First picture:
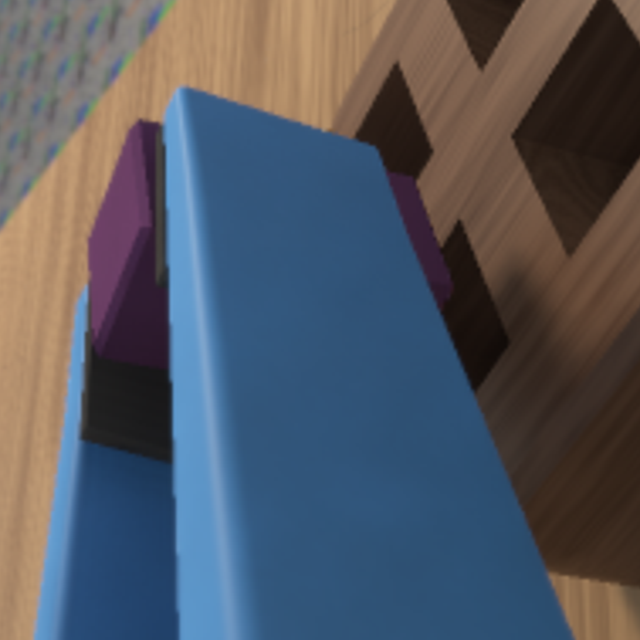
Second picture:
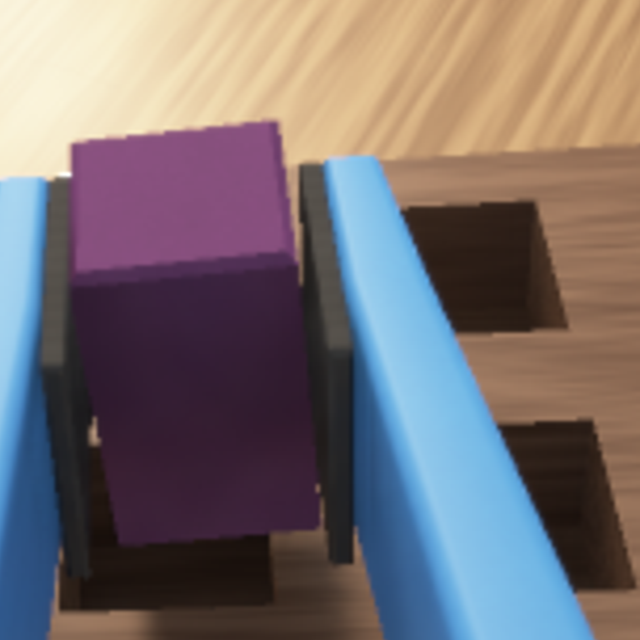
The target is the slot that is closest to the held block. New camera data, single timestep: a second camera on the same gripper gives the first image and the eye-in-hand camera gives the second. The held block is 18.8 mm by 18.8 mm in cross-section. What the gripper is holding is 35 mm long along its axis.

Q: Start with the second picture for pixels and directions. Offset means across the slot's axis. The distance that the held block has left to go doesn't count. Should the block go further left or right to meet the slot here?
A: left

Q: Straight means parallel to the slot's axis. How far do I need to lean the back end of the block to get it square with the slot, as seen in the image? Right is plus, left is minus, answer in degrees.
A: 2°

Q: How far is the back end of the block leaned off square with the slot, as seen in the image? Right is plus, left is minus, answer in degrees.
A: -2°
